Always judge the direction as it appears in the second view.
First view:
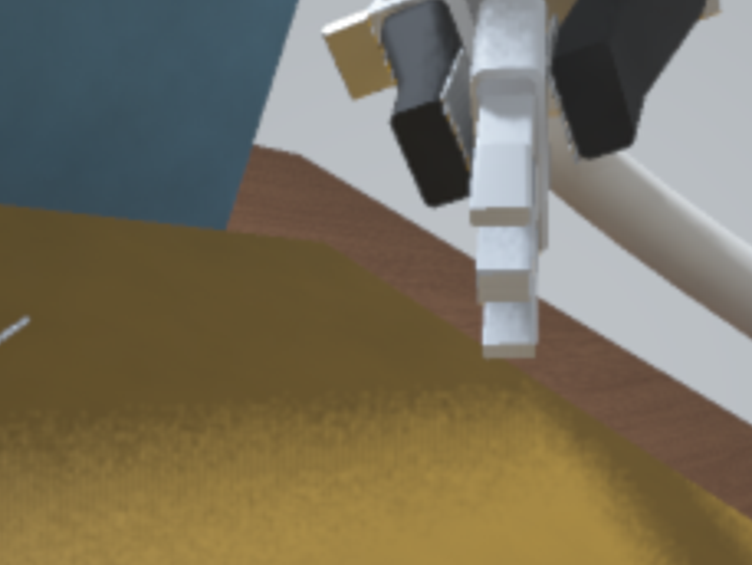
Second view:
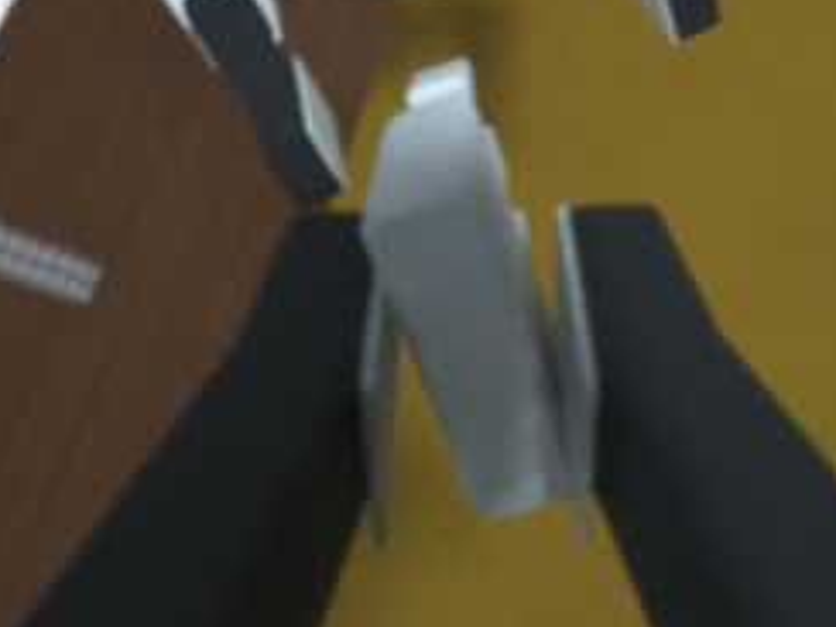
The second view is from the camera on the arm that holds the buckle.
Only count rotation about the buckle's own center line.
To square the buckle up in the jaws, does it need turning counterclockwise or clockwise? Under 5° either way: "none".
Clockwise

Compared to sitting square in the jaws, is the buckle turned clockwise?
No
